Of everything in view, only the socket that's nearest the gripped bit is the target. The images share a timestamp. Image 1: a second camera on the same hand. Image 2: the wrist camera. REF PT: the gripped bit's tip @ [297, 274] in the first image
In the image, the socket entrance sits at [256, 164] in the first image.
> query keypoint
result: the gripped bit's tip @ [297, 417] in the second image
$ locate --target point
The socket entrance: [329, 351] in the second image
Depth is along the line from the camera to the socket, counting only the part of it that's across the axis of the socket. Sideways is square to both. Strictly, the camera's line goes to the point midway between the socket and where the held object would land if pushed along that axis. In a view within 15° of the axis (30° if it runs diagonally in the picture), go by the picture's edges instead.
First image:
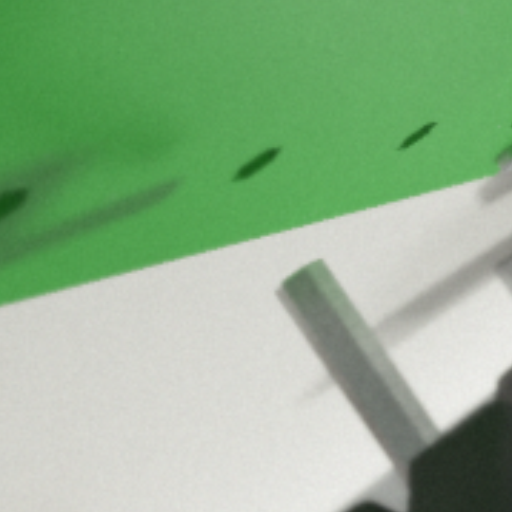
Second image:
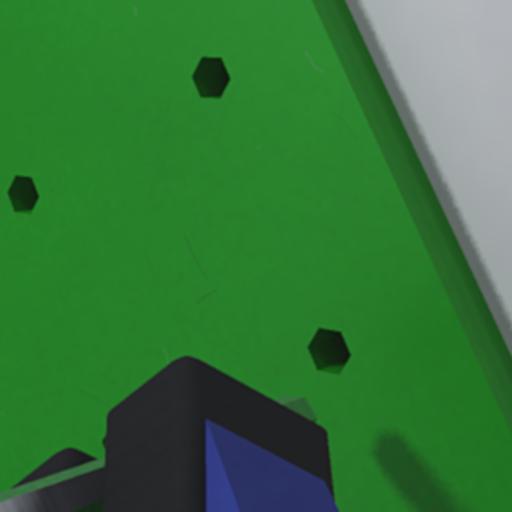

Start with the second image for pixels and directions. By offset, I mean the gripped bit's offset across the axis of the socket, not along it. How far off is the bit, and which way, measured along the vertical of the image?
3.5 mm toward the bottom
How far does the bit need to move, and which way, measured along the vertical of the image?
3.5 mm toward the top
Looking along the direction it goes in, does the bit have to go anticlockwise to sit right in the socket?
No
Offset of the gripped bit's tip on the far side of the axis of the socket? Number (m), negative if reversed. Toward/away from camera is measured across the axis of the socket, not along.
-0.0002
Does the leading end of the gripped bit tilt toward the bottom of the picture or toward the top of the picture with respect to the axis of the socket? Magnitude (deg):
down, 1.4°
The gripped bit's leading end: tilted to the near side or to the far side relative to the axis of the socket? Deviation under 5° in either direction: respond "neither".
neither
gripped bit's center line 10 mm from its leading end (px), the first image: [398, 421]
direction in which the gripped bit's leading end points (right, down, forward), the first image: [-0.58, -0.80, 0.17]
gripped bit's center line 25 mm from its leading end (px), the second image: [68, 501]
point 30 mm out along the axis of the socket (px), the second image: [68, 444]
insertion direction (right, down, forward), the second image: [0.58, -0.01, 0.82]
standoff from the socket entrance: 0.0074 m
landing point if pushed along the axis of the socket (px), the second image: [349, 395]
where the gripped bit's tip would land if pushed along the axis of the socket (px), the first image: [224, 170]
